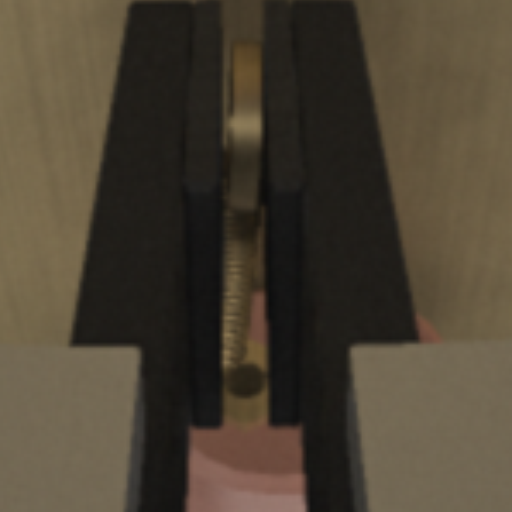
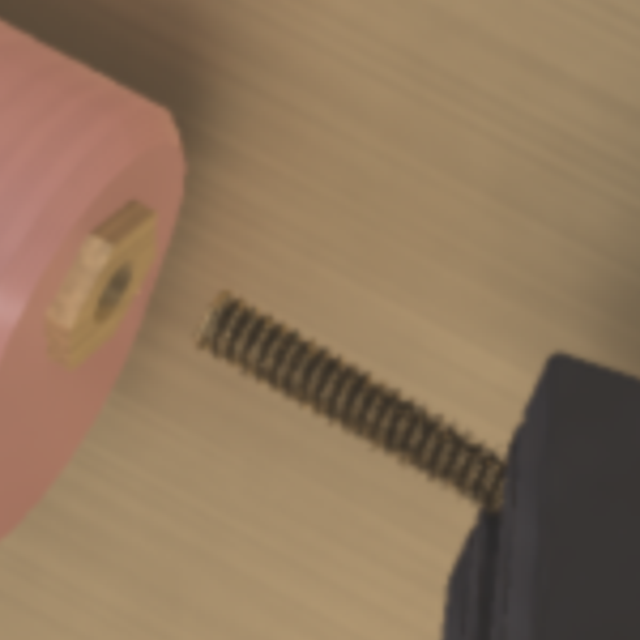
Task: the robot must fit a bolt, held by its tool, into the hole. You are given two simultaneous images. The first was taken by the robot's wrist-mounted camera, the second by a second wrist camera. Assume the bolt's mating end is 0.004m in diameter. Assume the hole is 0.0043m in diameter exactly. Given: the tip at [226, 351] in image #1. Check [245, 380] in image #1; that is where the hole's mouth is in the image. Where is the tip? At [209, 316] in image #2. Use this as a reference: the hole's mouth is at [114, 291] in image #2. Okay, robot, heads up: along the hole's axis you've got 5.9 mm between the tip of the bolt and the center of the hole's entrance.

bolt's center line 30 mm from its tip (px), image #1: [243, 149]
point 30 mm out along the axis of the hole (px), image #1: [243, 202]
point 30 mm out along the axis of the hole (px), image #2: [567, 539]
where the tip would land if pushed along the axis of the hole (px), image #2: [121, 268]
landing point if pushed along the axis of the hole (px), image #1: [227, 380]

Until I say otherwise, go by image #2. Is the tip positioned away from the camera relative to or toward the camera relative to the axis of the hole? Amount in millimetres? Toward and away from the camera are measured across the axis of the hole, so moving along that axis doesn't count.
toward, 1 mm

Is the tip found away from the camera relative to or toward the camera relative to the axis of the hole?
toward

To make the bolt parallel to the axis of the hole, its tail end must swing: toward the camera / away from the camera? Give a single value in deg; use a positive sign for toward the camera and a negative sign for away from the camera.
4

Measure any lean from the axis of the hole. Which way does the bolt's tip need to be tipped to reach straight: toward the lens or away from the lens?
Away from the lens, by 4°.

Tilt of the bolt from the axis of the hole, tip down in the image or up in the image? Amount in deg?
up, 1°

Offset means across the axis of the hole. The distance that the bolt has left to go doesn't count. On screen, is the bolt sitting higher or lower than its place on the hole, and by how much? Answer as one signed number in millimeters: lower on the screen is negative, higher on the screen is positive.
+1 mm

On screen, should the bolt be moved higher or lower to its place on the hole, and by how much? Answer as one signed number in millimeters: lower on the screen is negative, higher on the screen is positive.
-1 mm
